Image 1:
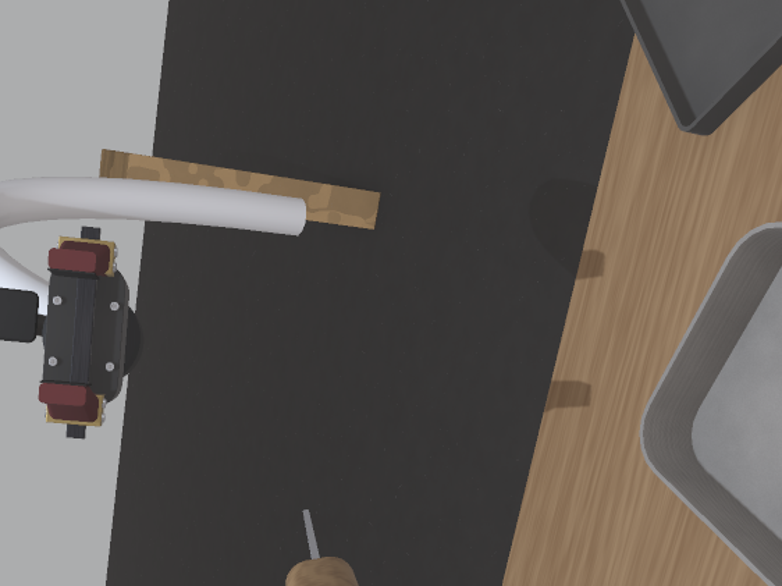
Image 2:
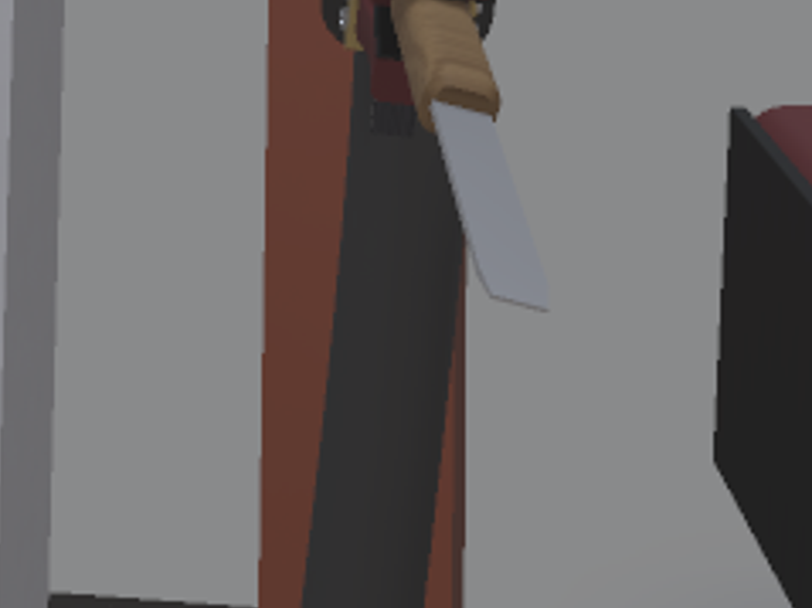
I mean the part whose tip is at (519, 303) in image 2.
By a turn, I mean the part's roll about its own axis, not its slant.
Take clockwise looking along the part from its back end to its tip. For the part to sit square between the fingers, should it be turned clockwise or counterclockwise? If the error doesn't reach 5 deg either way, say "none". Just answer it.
clockwise

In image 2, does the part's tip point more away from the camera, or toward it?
toward
